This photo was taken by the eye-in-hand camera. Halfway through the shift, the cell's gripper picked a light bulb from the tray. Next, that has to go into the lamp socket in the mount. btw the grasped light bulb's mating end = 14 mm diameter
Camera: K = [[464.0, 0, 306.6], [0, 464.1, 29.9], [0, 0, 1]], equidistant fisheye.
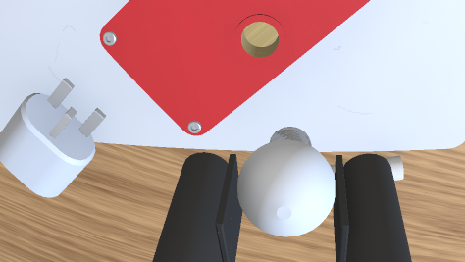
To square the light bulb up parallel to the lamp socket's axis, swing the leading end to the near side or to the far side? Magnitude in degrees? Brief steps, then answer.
Leading end at (290, 145)
30 mm back along its center line: (286, 188)
If it were straight, that would be at (293, 199)
The difference has a component of 10.9 px to the near side
At about 2.99 px/mm, that's 10.9 / 2.99 = 3.6 mm
Its tail end leans asin(3.6 / 30) = 7° that way, so its leading end points to the far side
So: near side, 7 degrees
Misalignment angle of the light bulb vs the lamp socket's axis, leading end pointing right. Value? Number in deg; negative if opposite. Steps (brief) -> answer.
Leading end at (290, 145)
30 mm back along its center line: (286, 188)
If it were straight, that would be at (293, 199)
The difference has a component of 7.3 px left
At about 3.76 px/mm, that's 7.3 / 3.76 = 1.9 mm
Its tail end leans asin(1.9 / 30) = 4° that way, so its leading end points right
So: 4
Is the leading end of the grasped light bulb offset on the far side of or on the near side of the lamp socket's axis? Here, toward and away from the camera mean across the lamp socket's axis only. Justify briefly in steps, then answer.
Leading end at (290, 145), lamp socket at (259, 39)
Gap along the axis ≈ 44.7 mm
Pushed straight in, it lands at (287, 91)
Its miss has a component of 51.1 px to the far side
Scale that way ≈ 2.32 px/mm
Offset = 51.1 / 2.32 = 22.0 mm
So: far side
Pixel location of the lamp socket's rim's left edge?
(241, 39)
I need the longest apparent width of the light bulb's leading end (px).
41 px
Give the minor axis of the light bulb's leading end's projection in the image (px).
37 px
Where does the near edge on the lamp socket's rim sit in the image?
(260, 21)
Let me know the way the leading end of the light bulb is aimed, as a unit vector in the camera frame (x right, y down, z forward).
[0.00, -0.15, 0.99]
